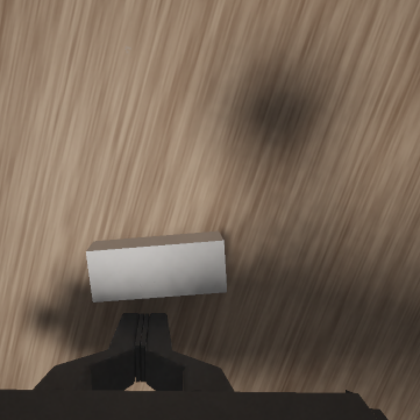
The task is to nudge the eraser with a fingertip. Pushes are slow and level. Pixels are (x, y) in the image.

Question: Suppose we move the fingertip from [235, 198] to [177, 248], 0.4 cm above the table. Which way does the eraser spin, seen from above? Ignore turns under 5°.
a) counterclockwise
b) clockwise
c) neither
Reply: b
